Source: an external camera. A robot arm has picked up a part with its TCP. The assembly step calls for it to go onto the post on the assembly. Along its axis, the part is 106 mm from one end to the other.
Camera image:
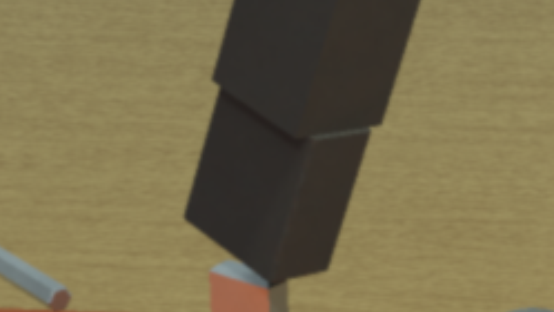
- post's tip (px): (248, 269)
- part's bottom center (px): (255, 244)
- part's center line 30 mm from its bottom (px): (314, 45)
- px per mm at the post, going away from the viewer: 2.8
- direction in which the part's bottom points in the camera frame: [-0.30, 0.88, 0.36]
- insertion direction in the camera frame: [0.00, 0.95, 0.32]
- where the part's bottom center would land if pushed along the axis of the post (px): (256, 272)
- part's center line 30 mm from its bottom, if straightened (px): (247, 30)
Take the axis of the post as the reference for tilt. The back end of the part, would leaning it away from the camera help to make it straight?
Yes
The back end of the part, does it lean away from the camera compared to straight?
No
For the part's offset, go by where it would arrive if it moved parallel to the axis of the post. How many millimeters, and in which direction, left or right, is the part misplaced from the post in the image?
1.1 mm, right
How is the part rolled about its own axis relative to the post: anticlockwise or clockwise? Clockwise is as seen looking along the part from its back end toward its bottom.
clockwise
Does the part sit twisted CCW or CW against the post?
It sits twisted 4° CW.
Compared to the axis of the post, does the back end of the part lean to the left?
no
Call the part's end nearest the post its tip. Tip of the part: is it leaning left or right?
Left.
